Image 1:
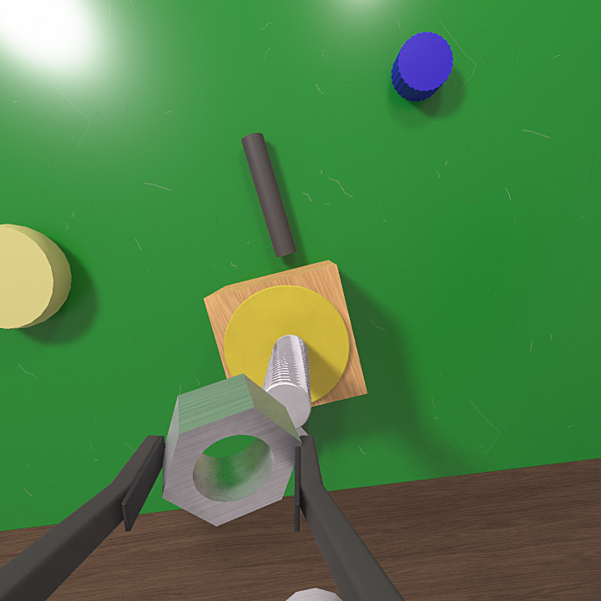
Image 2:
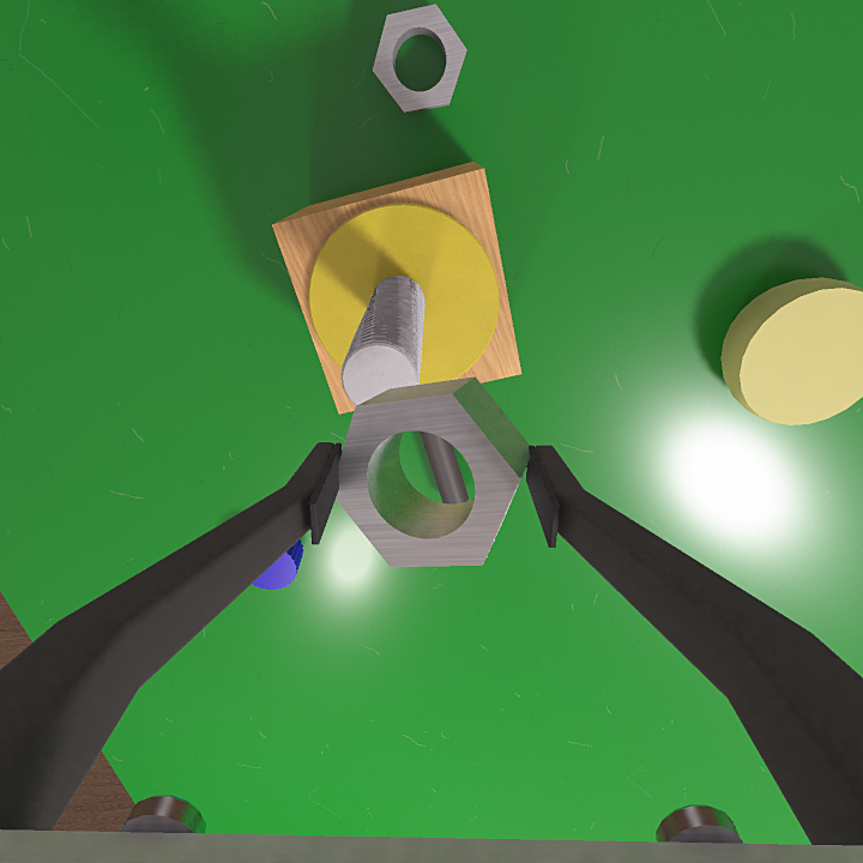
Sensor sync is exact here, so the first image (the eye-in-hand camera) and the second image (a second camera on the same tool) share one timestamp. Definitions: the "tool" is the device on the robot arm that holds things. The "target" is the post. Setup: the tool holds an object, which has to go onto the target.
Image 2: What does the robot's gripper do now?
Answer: Swing the object's rear end 18 deg right and 10 deg farther from the camera, pivoting on its leading end. Move the object 20.1 mm left and 5.1 mm closer to the camera. Then slide it straight on.
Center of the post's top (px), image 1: (284,407)
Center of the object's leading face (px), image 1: (226,428)
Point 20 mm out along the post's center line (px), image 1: (282,429)
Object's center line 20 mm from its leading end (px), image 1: (234,468)
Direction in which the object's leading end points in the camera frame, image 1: [-0.30, -0.32, 0.90]
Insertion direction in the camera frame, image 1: [0.00, -0.14, 0.99]
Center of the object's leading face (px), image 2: (445,457)
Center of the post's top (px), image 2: (379,380)
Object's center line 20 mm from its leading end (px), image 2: (419,485)
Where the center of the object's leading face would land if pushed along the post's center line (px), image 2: (444,402)
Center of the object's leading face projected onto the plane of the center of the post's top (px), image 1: (240,392)

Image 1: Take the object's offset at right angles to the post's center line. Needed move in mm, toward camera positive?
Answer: -2.3 mm

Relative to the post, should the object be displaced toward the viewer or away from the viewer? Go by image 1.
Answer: Away from the viewer

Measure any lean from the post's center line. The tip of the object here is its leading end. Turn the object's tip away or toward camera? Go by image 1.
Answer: away

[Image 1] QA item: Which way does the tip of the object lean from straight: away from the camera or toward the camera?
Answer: The tip leans 7° toward the camera.
